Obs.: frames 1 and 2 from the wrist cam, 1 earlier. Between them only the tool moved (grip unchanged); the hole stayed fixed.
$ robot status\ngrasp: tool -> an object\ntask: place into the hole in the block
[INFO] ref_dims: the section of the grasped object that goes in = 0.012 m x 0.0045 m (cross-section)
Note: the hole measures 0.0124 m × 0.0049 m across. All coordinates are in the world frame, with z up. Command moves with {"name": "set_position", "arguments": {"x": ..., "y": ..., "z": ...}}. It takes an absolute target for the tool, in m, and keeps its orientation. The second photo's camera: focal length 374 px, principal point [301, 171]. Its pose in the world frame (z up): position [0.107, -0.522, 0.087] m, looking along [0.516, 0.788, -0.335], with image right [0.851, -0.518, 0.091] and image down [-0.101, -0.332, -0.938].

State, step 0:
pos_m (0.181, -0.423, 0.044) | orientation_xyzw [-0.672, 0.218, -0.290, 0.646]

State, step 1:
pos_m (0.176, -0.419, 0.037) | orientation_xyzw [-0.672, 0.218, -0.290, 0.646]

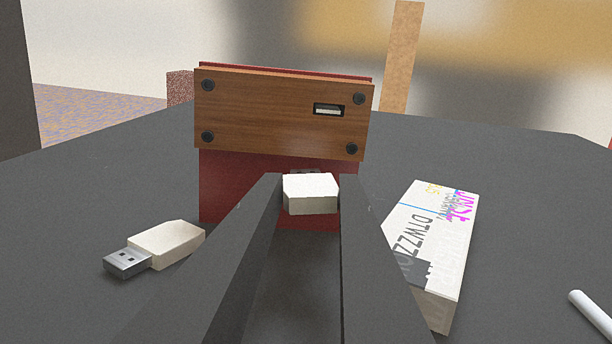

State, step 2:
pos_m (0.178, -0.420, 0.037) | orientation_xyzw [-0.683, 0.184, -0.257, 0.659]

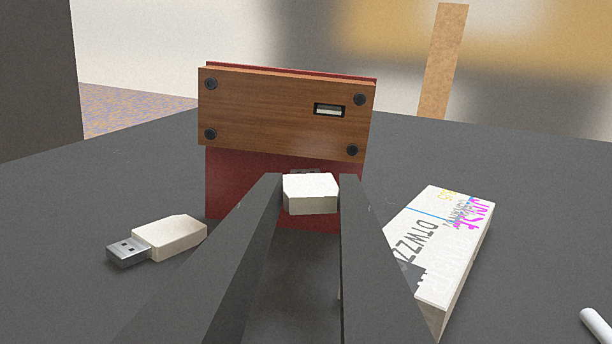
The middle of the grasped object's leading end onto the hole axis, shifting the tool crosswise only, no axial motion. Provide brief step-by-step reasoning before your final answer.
Now at (0.178, -0.420, 0.037)
Move by (0.006, -0.004, 0.027)
x: 0.178 + 0.006 = 0.184
y: -0.420 - 0.004 = -0.424
z: 0.037 + 0.027 = 0.064
Answer: {"name": "set_position", "arguments": {"x": 0.184, "y": -0.424, "z": 0.064}}
